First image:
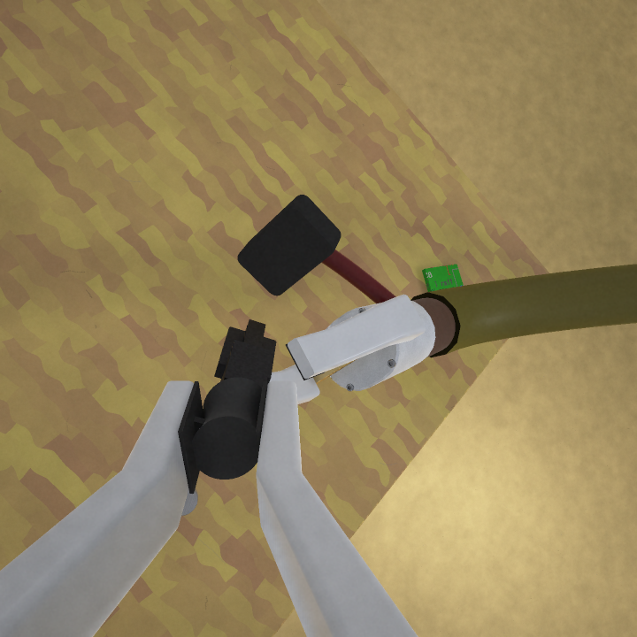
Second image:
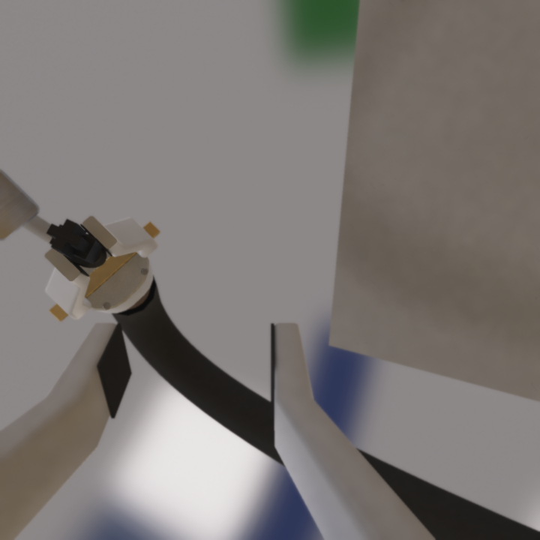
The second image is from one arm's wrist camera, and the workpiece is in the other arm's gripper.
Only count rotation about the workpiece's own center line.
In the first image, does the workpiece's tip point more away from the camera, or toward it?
Away

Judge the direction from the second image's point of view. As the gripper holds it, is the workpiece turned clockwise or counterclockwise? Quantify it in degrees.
Counterclockwise, 20 degrees

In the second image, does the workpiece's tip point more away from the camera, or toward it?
Toward
